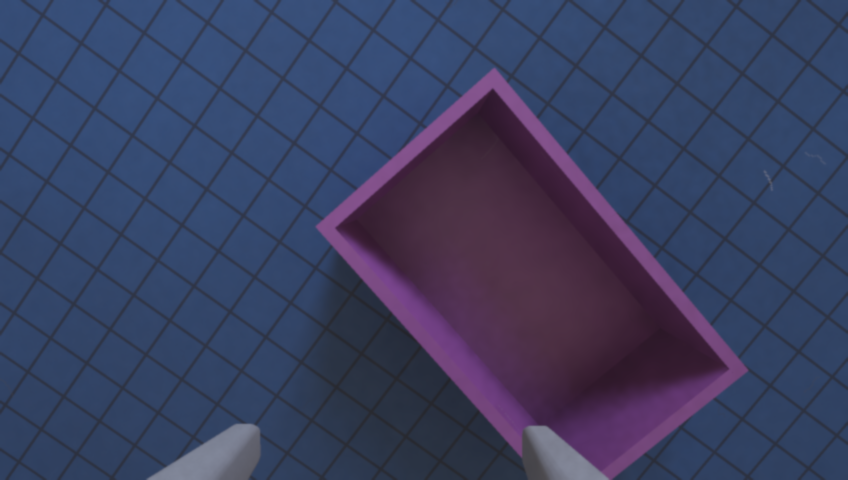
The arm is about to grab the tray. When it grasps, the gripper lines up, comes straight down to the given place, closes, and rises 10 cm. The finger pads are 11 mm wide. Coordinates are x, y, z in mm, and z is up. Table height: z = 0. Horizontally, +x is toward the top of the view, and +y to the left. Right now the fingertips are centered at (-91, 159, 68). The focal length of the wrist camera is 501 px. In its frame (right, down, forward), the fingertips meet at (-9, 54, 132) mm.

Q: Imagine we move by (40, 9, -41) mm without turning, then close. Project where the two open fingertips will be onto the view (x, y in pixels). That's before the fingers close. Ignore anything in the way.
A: (270, 270) and (475, 270)

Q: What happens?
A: It's held firmly, and lifts cleanly.

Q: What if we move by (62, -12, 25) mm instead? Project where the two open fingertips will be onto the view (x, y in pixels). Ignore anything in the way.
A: (267, 213) and (608, 213)

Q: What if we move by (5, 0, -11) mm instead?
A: (272, 406) and (515, 408)
